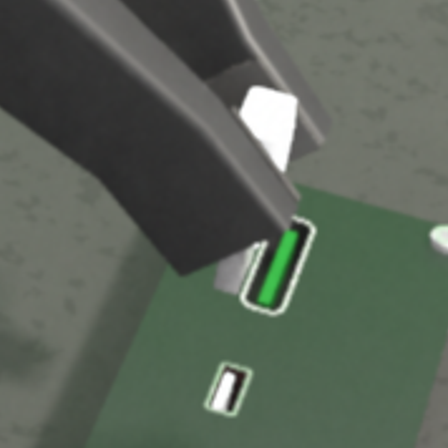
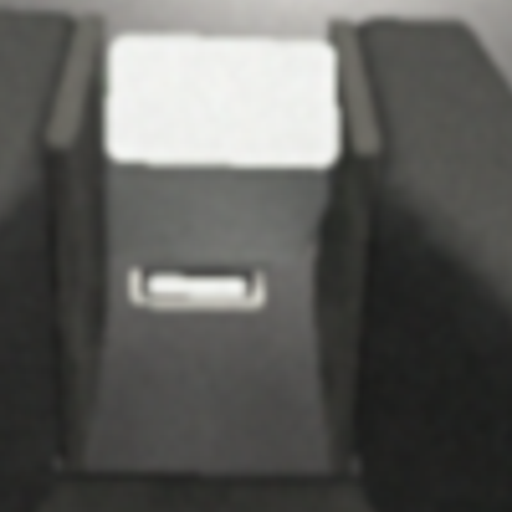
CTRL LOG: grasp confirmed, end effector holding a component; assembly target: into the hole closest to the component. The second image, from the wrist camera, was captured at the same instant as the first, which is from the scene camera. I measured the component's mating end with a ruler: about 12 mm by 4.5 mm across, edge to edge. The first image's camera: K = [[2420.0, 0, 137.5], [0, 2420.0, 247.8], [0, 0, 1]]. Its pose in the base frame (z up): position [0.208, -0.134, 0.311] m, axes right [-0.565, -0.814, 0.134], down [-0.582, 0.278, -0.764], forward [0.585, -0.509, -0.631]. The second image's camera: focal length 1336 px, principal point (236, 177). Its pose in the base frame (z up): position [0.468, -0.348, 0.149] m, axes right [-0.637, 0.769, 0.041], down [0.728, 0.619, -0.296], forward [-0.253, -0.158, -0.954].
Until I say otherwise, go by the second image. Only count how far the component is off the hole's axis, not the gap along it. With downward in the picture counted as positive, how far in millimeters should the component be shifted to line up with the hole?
-3.6 mm
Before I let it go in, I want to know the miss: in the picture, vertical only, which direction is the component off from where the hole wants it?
Down
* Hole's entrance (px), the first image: (228, 389)
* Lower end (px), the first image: (233, 271)
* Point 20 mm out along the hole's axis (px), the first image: (246, 307)
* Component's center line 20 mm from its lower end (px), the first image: (251, 184)
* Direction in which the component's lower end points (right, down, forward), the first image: [-0.13, 0.75, 0.65]
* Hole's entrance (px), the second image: (198, 276)
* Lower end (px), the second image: (201, 246)
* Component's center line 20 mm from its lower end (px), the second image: (211, 176)
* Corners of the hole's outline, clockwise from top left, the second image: (139, 253), (257, 255), (257, 300), (138, 298)
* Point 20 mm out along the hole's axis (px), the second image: (201, 226)
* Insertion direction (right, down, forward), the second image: [-0.04, 0.30, 0.95]
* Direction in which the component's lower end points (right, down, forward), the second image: [-0.06, 0.29, 0.95]
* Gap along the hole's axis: 27.1 mm
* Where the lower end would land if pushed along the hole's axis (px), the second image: (197, 310)
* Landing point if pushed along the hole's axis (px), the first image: (209, 383)
